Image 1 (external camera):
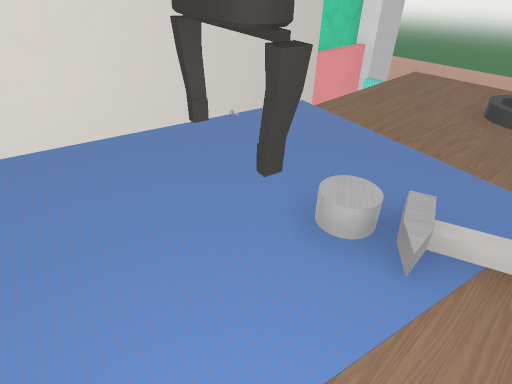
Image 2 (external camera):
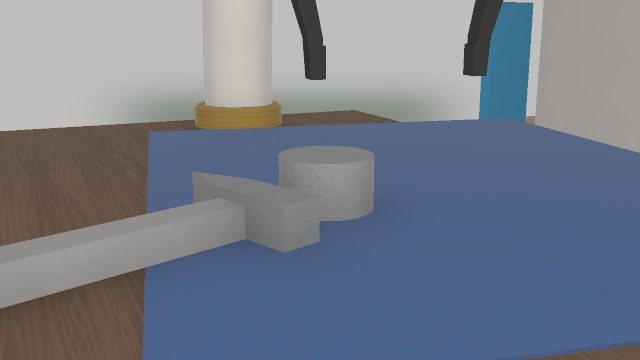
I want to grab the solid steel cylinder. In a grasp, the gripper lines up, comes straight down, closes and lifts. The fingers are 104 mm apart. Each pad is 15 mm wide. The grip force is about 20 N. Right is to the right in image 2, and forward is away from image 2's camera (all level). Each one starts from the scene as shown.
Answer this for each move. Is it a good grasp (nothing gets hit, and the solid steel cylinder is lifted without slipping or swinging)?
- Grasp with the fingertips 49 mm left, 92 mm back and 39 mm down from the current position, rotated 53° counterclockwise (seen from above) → Yes.
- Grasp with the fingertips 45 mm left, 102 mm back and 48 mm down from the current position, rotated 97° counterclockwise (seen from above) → Yes.
